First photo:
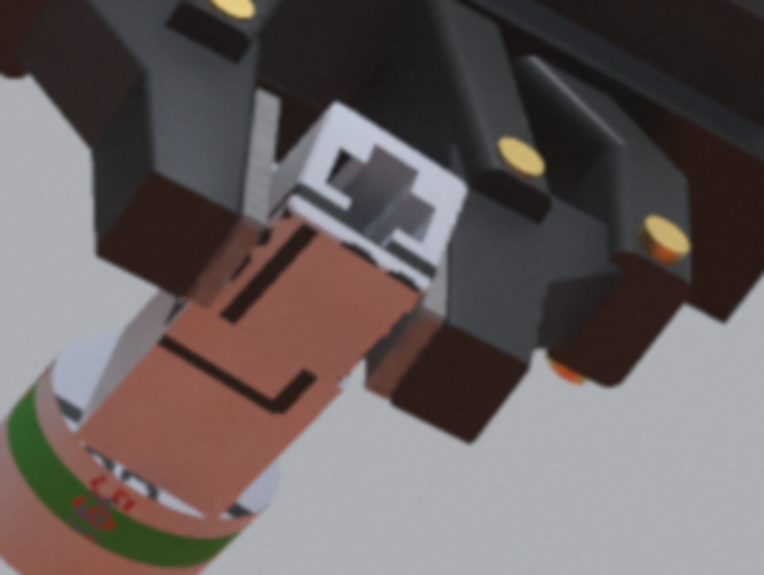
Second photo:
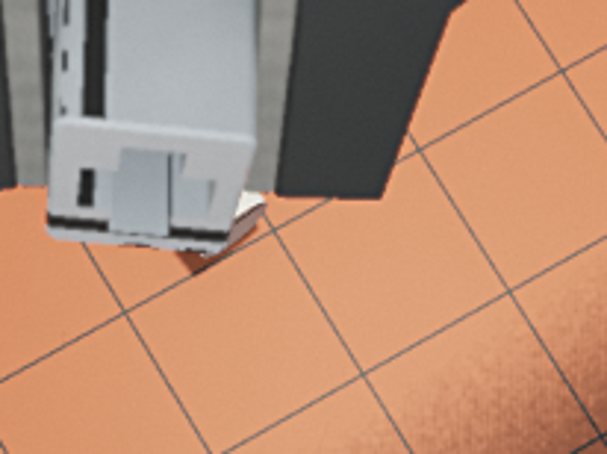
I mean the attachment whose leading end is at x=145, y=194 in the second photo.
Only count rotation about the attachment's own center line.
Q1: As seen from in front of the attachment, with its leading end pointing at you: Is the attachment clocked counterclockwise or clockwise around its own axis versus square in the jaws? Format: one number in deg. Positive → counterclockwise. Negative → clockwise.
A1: -6
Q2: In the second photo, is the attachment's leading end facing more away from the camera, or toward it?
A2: Toward
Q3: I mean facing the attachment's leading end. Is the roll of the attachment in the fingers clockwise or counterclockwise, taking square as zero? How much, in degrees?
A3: 6 degrees clockwise
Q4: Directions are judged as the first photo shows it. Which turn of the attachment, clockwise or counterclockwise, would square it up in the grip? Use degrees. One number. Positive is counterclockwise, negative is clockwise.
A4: +6
